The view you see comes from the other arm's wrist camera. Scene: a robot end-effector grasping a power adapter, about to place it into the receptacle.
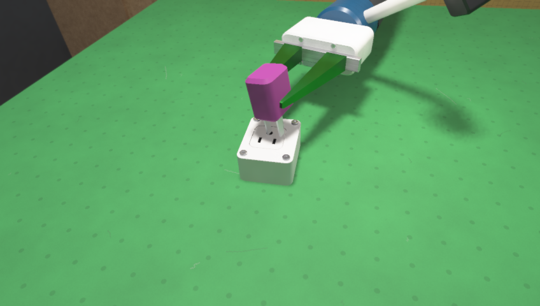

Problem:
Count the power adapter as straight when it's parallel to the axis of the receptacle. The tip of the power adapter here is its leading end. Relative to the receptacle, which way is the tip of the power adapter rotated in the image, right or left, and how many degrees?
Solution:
Right, 9 degrees
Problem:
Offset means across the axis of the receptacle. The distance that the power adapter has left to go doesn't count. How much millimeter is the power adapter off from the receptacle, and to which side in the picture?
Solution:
9.4 mm to the right
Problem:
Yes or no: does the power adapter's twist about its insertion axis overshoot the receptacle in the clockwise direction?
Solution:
Yes
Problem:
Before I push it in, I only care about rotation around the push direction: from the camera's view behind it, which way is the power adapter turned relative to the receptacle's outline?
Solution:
Clockwise
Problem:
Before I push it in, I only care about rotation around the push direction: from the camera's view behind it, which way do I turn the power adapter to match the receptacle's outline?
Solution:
Counterclockwise
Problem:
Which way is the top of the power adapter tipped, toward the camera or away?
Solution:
away
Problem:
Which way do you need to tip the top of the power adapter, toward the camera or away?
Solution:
toward
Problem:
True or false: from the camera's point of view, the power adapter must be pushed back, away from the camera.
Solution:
False
